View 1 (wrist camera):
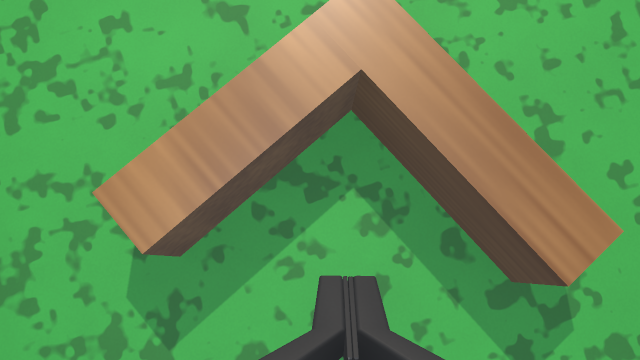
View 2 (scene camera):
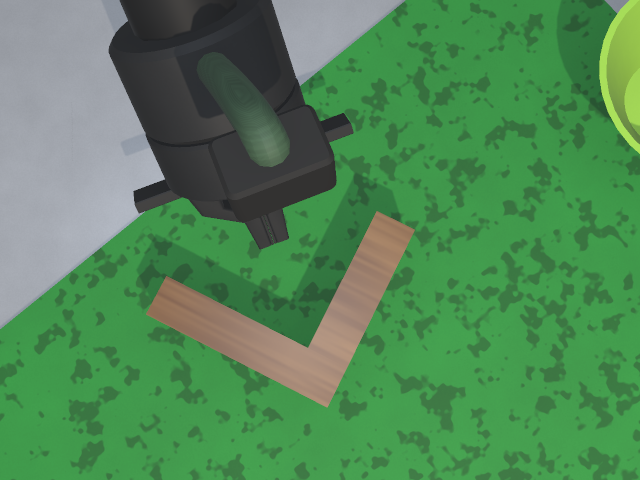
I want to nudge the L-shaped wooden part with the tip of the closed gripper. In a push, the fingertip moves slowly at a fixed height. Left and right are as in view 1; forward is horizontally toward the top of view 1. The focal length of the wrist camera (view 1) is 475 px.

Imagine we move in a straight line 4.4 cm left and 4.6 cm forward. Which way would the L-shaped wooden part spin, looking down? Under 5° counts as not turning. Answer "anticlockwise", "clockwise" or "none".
clockwise

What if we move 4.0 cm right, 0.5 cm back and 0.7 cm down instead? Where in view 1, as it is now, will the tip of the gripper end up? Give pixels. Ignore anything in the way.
(474, 305)

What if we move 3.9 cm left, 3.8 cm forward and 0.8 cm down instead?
(223, 167)

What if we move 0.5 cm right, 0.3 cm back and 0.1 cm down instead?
(363, 300)

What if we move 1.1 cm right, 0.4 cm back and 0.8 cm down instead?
(381, 301)
